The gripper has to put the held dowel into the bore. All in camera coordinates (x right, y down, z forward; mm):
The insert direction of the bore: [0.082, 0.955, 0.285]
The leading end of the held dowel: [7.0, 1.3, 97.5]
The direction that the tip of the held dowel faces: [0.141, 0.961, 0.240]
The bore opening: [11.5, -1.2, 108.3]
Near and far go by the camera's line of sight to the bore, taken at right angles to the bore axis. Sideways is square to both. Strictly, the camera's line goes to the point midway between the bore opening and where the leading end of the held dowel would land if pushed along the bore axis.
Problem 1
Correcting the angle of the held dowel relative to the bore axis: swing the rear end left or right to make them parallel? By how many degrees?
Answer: Right, 3.6°

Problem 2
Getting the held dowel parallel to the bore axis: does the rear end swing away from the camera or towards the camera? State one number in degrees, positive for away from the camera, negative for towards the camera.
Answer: -2.3

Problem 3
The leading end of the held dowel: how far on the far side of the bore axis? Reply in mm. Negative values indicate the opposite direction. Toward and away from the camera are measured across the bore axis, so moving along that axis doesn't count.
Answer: -11.3

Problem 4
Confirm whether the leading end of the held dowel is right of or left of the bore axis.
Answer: Left
